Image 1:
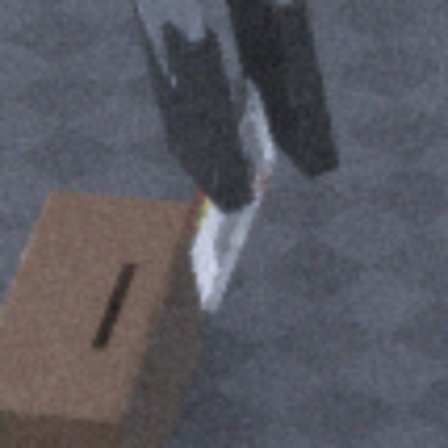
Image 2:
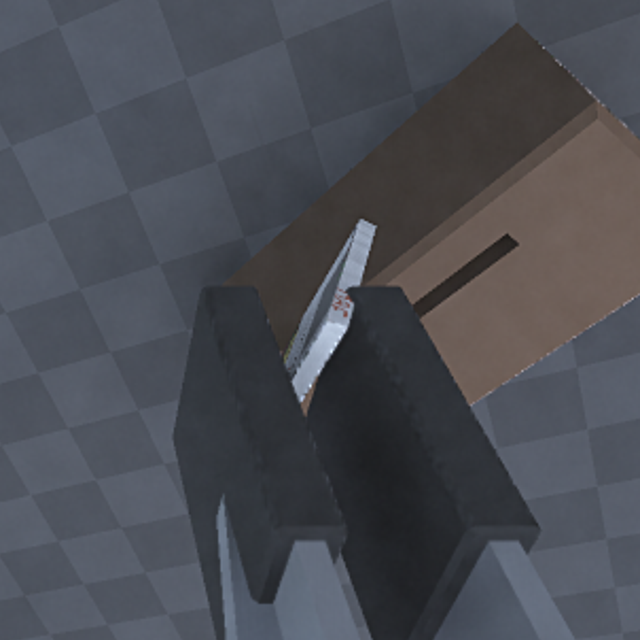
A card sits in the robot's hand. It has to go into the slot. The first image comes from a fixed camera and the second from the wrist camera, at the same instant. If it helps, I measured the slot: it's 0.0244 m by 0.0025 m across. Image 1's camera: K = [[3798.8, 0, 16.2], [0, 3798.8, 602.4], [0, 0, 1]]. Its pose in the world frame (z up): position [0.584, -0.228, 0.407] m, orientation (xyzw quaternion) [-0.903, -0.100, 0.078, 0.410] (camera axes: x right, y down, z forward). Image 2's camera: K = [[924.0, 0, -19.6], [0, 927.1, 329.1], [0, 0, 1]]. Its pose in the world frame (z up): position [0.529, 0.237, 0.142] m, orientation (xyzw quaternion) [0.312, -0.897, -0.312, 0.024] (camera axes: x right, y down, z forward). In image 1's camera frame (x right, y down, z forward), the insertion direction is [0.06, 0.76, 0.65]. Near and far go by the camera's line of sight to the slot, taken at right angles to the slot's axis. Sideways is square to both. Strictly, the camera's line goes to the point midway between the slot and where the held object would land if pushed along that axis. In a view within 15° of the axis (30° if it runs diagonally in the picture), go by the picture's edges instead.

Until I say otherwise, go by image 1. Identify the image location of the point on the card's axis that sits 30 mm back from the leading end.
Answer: (255, 123)
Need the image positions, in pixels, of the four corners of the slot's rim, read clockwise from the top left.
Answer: (123, 262), (138, 263), (105, 349), (90, 348)
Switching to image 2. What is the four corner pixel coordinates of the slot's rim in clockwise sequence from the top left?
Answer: (354, 348), (506, 233), (520, 244), (366, 358)
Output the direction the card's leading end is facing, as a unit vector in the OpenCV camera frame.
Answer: [0.43, -0.40, 0.81]
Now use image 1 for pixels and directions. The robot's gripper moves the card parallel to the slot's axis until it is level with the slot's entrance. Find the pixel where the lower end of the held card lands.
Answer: (200, 285)
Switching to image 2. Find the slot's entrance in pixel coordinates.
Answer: (432, 299)
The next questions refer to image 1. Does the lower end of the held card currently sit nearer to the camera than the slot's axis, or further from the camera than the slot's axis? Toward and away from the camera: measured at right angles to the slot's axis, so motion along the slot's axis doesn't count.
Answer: Further
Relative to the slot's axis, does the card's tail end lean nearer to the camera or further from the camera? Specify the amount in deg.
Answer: Nearer, 1°
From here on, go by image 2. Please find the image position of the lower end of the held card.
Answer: (322, 299)
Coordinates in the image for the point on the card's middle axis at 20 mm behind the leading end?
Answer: (298, 365)
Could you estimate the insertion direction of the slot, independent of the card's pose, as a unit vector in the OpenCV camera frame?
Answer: [0.15, -0.57, 0.80]
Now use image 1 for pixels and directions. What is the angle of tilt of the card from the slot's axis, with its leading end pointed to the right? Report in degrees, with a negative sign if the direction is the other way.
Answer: -19
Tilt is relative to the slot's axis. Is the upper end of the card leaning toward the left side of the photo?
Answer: No
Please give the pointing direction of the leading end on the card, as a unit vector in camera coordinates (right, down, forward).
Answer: [-0.27, 0.71, 0.65]
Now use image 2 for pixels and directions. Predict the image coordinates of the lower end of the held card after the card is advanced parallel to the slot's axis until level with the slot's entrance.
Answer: (318, 283)
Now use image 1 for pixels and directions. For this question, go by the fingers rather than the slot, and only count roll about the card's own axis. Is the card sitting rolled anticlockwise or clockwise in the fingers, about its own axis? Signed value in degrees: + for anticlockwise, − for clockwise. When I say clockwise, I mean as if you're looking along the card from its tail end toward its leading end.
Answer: -18
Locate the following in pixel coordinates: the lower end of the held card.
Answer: (199, 266)
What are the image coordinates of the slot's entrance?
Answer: (114, 305)
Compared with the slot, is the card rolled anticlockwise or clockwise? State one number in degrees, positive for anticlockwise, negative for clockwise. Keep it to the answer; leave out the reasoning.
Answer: 20
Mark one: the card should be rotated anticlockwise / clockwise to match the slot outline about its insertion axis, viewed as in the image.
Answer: clockwise
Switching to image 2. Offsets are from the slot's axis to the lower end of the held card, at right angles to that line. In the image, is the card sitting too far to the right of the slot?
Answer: No
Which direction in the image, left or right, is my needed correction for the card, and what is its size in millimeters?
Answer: Right, 13 mm
